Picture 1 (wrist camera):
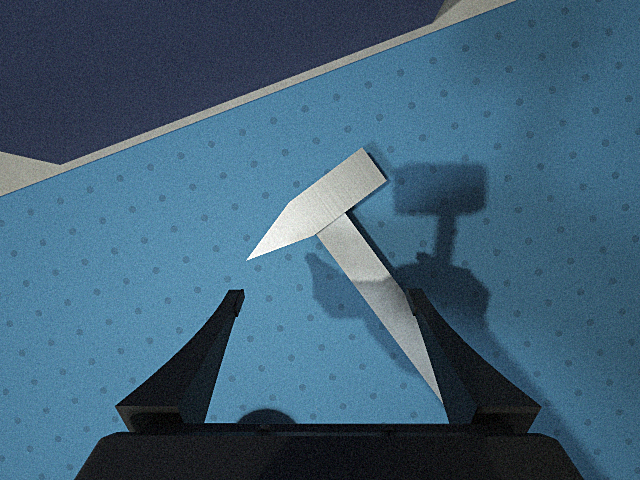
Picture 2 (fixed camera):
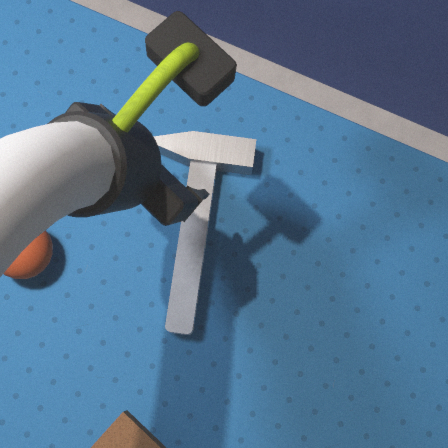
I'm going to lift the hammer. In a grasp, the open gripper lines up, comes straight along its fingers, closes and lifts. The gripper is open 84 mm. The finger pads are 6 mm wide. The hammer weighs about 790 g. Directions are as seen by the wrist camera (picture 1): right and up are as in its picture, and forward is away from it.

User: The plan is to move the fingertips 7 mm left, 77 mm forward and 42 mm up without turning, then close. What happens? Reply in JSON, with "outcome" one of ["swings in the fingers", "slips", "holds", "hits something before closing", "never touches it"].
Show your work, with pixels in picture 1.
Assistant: Open fingertips: [260, 221] and [367, 220]
Their height above the table: 22 mm
Way in: clear.
The fingers overlap it by 11 mm from their tips.
They meet a corner or a slope.
That's too steep for friction to hold.
Answer: {"outcome": "slips"}

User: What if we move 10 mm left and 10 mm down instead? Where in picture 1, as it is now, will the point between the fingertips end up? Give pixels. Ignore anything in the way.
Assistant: [305, 311]

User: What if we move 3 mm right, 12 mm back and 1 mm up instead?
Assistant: [330, 294]
